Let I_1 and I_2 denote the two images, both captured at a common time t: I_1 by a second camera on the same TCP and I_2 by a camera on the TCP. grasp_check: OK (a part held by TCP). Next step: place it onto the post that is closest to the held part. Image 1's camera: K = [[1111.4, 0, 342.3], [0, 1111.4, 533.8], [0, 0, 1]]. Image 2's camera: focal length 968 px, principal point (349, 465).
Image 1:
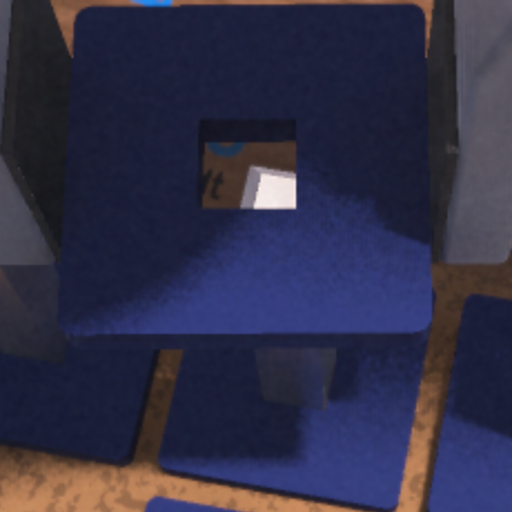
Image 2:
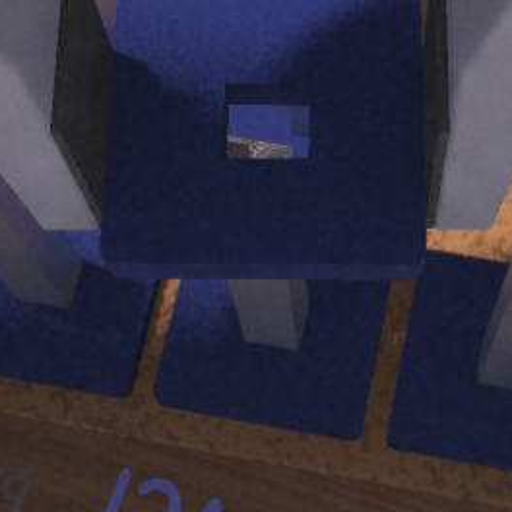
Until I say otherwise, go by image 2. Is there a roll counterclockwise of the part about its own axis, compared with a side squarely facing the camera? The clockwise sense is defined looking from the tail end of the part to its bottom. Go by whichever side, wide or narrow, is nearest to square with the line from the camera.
No

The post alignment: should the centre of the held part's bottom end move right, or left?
Left

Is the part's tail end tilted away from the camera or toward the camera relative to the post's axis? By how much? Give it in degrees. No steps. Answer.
1 degree away

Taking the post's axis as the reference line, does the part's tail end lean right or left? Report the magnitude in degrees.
1 degree right

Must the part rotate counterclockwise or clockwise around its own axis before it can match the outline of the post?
Clockwise

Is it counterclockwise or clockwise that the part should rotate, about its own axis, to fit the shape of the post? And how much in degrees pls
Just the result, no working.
11 degrees clockwise
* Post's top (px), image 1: (282, 201)
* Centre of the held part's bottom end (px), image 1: (250, 184)
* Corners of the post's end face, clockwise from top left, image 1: (261, 173), (313, 182), (302, 229), (251, 220)
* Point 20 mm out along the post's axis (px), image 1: (270, 86)
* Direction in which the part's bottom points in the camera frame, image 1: [0.01, 0.22, 0.98]
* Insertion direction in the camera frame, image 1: [0.00, 0.24, 0.97]
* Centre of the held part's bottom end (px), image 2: (269, 141)
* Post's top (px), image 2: (247, 165)
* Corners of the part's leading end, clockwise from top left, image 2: (125, 11), (417, 13), (423, 281), (107, 279)
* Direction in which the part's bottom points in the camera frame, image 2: [-0.01, 0.26, 0.97]
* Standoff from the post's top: 4.4 mm
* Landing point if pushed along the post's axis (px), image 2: (271, 160)
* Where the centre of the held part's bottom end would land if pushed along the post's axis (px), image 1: (254, 206)

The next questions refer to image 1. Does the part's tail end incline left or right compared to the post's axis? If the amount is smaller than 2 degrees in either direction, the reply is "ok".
ok
